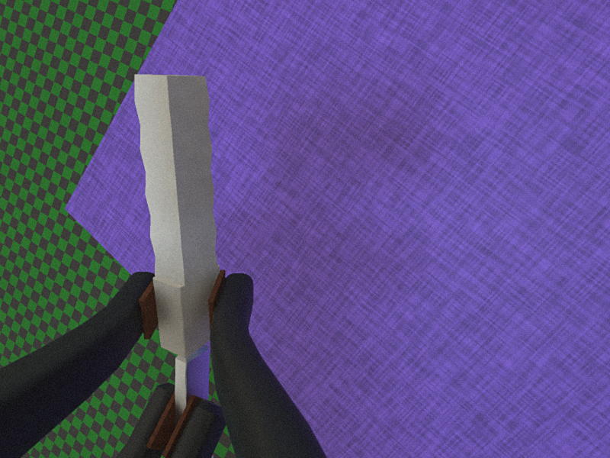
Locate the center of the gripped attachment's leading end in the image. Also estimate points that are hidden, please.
(192, 338)
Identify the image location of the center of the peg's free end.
(193, 349)
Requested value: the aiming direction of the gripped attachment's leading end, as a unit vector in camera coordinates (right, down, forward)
[-0.03, 0.93, 0.36]
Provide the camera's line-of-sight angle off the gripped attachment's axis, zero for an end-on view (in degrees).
55.1°
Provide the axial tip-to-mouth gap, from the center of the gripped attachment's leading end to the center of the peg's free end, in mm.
4 mm
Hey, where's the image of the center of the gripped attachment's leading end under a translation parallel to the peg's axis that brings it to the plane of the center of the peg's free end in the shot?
(192, 352)
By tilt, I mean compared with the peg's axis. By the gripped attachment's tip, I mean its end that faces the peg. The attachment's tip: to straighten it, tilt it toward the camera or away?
Toward, by 5.3°.
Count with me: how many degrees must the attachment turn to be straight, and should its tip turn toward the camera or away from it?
5.3 degrees, toward the camera.
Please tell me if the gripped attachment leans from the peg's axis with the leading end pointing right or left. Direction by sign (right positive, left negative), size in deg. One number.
4.9
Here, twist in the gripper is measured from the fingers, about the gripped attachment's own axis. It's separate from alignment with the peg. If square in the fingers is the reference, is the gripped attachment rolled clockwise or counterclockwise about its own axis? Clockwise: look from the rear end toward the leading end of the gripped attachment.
clockwise
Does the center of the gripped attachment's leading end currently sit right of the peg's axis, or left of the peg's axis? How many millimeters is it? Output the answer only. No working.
0 mm
